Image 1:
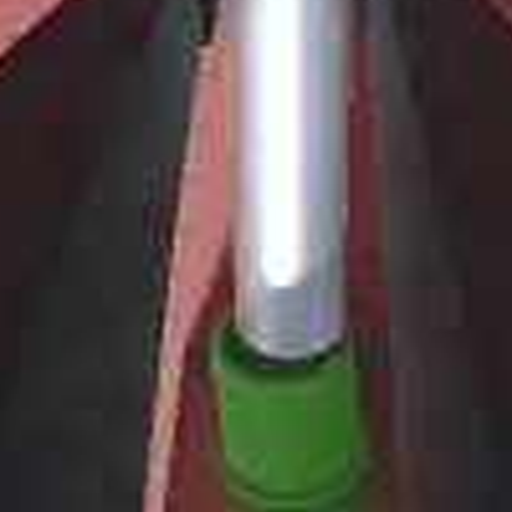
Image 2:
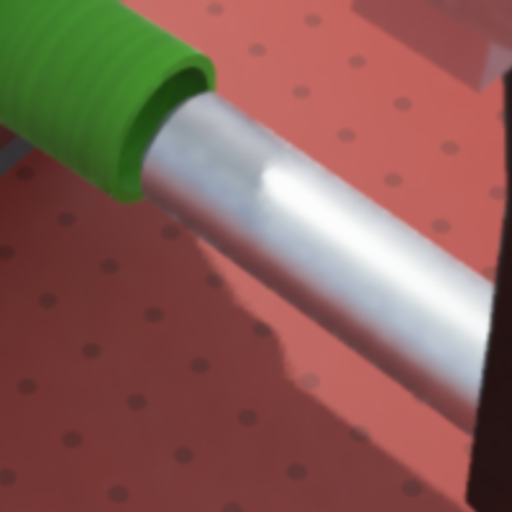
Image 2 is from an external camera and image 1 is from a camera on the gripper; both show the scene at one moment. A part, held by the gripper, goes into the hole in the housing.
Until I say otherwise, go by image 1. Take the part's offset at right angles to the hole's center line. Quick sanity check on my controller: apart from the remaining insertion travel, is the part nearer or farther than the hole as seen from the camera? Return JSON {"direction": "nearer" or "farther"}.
{"direction": "nearer"}
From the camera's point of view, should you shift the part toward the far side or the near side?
The far side
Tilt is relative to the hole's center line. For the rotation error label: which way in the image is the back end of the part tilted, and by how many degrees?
Right, 3°
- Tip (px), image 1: (290, 329)
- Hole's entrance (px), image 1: (281, 337)
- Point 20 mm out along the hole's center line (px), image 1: (272, 230)
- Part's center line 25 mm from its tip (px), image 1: (289, 189)
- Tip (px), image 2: (173, 141)
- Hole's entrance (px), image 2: (163, 130)
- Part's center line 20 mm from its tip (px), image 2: (297, 229)
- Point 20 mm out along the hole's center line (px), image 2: (290, 213)
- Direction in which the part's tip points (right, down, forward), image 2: [-0.69, -0.61, 0.38]
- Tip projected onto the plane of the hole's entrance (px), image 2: (155, 129)
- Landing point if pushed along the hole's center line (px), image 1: (291, 343)
